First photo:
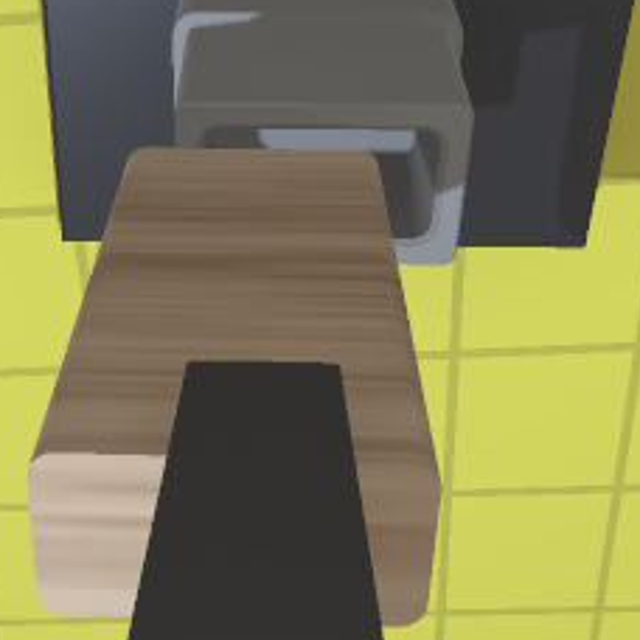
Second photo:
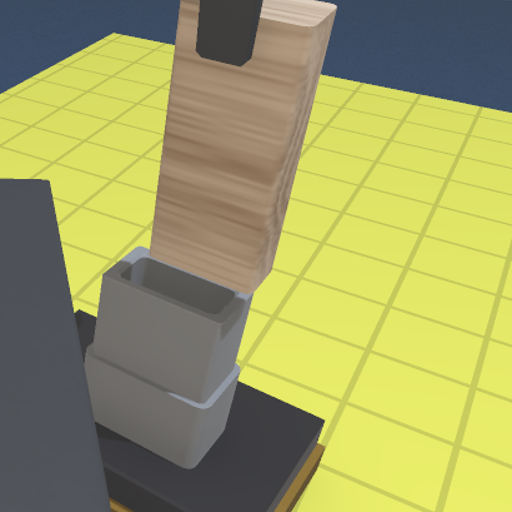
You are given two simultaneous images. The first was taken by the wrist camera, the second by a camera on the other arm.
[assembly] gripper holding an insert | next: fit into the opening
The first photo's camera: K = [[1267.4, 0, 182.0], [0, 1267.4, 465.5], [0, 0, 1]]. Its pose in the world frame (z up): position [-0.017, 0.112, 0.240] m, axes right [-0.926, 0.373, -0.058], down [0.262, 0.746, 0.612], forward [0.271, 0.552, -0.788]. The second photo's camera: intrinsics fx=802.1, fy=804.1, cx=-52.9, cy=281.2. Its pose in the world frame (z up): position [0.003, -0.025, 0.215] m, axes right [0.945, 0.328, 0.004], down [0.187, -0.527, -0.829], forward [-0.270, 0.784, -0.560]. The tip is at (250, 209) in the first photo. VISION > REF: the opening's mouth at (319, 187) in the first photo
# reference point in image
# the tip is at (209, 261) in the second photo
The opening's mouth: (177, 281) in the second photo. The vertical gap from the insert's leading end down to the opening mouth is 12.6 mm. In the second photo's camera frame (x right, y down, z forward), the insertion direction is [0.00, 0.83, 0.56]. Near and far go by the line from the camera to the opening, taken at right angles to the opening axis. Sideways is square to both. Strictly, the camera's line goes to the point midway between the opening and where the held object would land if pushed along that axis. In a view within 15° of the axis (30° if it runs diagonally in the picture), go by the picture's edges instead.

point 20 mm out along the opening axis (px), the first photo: (323, 259)
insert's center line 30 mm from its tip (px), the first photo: (245, 308)
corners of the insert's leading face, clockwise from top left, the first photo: (126, 147), (379, 150), (370, 268), (130, 264)
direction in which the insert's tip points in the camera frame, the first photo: [0.07, -0.53, 0.85]
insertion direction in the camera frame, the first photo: [0.06, -0.61, 0.79]
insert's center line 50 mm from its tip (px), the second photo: (239, 97)
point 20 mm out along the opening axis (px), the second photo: (188, 223)
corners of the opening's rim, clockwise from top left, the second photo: (117, 274), (143, 253), (238, 289), (215, 314)
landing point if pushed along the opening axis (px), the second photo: (201, 297)
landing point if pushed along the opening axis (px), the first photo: (252, 166)
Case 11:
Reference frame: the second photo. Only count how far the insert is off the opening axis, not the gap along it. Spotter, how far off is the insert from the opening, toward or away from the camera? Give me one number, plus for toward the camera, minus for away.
+5.9 mm
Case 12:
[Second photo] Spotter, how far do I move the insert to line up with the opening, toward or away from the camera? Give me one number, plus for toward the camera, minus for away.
-5.9 mm
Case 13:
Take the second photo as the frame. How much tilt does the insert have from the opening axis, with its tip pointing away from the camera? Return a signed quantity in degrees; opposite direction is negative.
6
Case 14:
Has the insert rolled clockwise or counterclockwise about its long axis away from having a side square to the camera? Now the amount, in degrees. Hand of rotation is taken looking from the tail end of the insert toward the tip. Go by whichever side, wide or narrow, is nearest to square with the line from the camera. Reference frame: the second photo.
clockwise, 20°
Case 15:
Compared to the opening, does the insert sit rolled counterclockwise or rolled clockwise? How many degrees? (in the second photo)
0°
